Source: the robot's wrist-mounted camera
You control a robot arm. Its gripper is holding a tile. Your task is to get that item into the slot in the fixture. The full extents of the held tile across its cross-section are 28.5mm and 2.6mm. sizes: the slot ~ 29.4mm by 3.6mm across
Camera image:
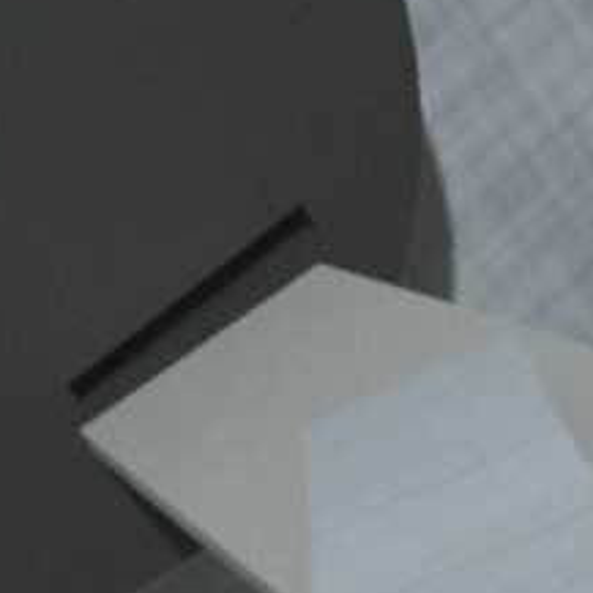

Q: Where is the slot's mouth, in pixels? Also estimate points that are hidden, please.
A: [194, 307]

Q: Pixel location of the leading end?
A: [207, 357]

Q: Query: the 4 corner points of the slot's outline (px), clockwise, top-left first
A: [66, 385], [301, 203], [319, 231], [85, 412]

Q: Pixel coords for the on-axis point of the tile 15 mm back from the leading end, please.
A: [260, 384]

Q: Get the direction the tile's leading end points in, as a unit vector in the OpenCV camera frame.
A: [-0.25, -0.13, 0.96]

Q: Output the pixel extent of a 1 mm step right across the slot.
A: 9.5

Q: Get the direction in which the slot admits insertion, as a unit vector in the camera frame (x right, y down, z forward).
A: [-0.32, -0.24, 0.92]

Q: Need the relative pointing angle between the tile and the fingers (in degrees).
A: 23

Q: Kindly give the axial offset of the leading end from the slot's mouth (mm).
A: 4.5

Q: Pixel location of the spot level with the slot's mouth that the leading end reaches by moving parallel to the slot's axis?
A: [189, 344]

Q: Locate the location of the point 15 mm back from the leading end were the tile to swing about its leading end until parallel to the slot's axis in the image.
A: [270, 402]

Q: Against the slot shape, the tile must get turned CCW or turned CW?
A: CCW

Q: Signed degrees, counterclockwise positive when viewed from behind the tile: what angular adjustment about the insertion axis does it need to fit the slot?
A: +4

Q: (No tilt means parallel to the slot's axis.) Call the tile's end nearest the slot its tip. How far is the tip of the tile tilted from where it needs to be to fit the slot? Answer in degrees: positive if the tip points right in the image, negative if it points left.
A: +4°

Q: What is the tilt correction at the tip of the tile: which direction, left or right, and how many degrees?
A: Left, 4°

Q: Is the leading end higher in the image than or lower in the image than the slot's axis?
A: lower

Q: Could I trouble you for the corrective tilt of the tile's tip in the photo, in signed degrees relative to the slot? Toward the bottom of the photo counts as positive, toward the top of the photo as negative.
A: -7°

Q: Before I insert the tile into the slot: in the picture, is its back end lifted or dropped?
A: Lifted
